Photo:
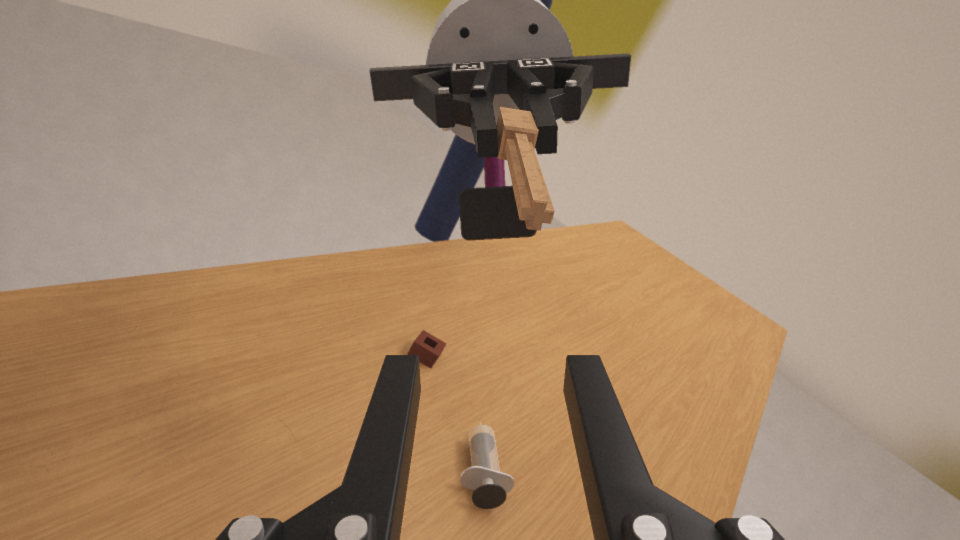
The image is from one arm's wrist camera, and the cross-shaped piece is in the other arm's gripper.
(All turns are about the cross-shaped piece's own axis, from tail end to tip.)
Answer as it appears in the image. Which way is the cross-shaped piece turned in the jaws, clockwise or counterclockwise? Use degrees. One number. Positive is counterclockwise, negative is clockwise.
-12
